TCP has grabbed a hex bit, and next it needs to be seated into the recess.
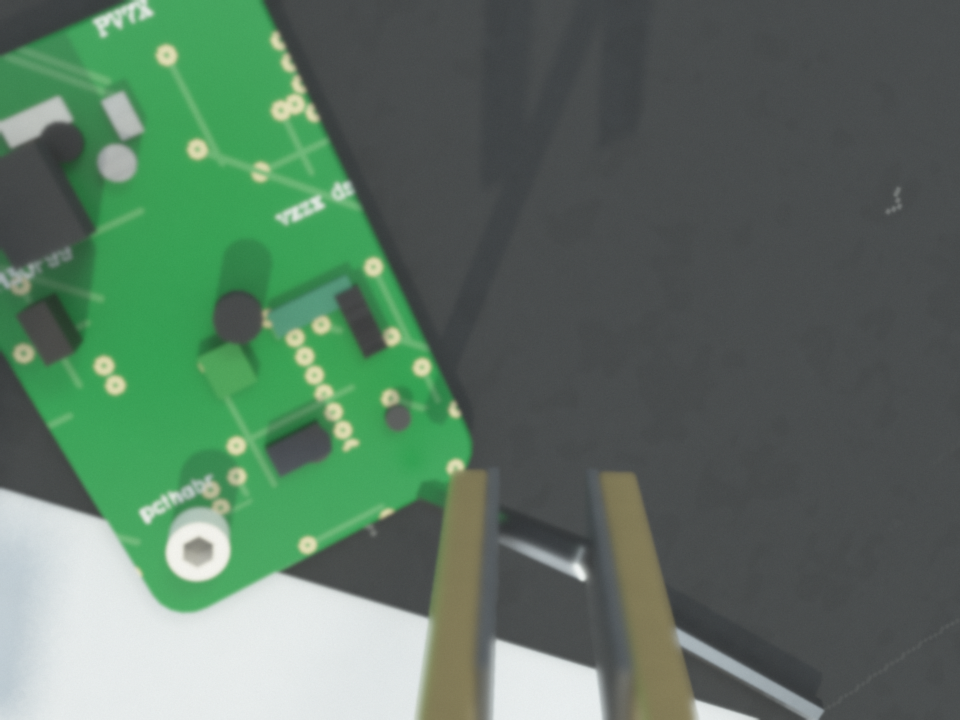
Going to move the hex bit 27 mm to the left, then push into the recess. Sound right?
Not yet. Swing the hex bit's tail end 16° to the left and 4° away from the viewer, pivoting on its leading end. Roll it 24° anticlockwise, as seen from its tail end. Then make that move, and slide it straight in.
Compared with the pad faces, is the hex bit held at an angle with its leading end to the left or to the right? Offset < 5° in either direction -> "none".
Left
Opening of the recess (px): (198, 551)
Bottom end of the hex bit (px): (428, 492)
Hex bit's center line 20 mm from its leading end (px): (515, 529)
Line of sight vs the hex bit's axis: 29°
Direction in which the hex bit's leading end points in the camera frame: [-0.48, -0.07, 0.88]
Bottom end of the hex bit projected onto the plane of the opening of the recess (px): (427, 491)
